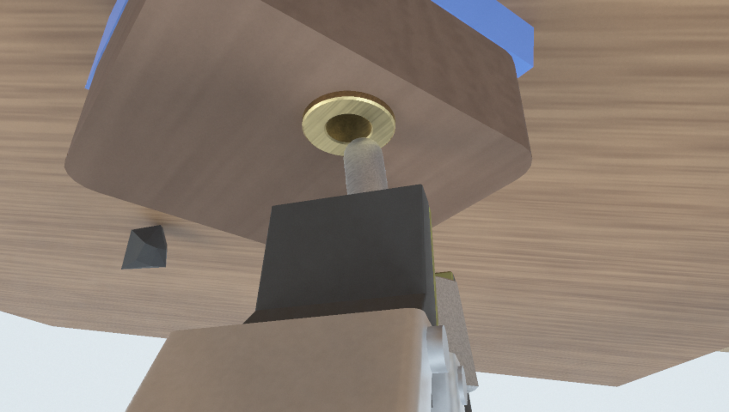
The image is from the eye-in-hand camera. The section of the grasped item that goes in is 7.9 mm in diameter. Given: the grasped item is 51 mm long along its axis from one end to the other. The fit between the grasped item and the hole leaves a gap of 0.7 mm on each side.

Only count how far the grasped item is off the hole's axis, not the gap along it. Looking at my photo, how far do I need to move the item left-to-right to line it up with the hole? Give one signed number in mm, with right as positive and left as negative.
-2.6 mm

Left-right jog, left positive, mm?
2.6 mm

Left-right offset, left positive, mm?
-2.6 mm

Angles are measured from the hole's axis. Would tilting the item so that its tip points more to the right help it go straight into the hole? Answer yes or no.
yes

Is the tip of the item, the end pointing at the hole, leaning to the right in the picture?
No

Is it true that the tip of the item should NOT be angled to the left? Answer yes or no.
yes

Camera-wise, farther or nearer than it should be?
Farther

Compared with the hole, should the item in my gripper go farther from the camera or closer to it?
It should go closer to the camera.

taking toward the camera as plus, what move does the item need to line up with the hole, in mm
+1.8 mm
